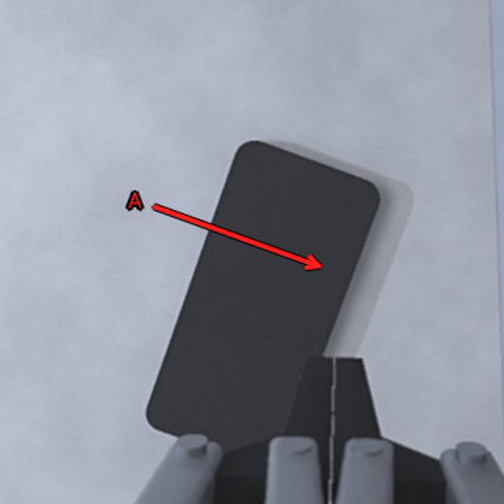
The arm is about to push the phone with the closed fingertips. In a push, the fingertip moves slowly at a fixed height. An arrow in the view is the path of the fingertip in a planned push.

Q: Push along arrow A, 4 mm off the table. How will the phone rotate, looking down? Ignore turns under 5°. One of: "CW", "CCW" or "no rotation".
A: CW
